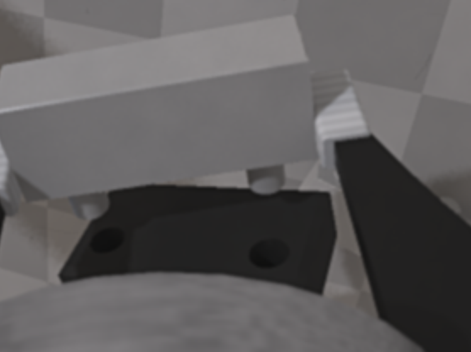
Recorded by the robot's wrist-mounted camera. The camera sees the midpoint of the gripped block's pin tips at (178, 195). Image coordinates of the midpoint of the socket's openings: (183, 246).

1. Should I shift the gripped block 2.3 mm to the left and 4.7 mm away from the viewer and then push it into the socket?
No. That move goes the wrong way. Swing the gripped block's rear end 2 degrees to the left and 5 degrees away from the viewer, pivoting on its leading end. Twist it 20 degrees clockwise, as seen from its rear end. Move the gripped block 2.3 mm to the left and 4.7 mm toward the viewer. Then slide it straight in.
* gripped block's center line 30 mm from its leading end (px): (151, 91)
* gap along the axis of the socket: 11.0 mm
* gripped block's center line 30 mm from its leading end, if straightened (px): (143, 86)
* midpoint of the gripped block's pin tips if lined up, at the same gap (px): (172, 210)
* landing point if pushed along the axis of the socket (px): (189, 230)
